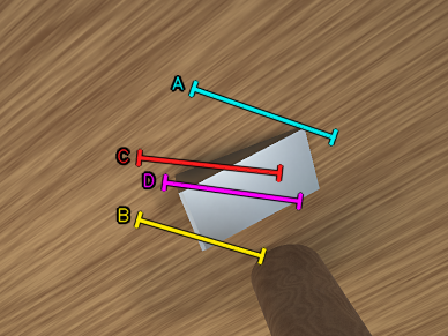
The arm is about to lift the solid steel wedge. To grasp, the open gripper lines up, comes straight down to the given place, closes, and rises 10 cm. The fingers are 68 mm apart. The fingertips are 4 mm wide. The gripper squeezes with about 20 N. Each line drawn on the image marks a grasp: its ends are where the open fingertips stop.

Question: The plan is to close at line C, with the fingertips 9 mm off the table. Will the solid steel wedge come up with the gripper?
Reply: No
